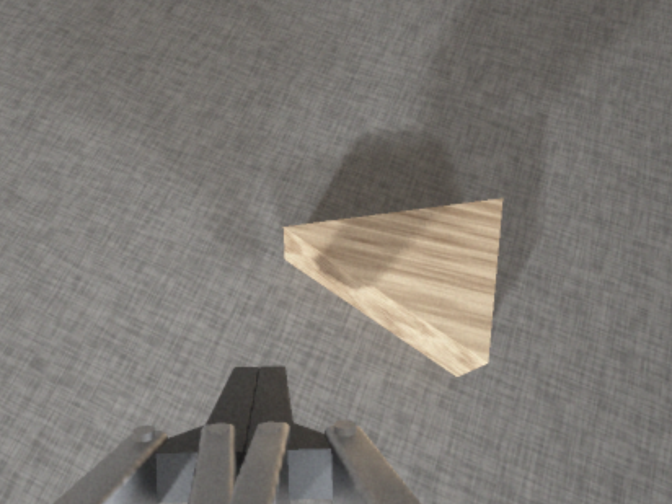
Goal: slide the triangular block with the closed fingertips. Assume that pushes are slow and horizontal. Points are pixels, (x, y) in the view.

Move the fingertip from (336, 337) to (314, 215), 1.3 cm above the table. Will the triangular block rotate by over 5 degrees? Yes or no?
Yes
